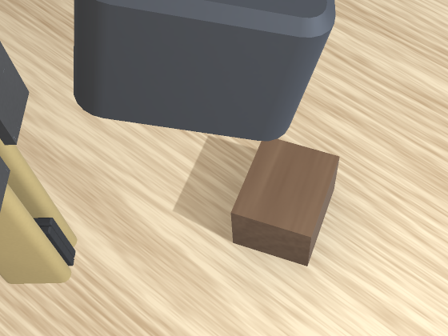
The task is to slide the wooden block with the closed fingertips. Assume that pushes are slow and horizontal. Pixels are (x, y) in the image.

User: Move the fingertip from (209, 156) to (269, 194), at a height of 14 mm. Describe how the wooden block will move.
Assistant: It slides along with almost no turn.
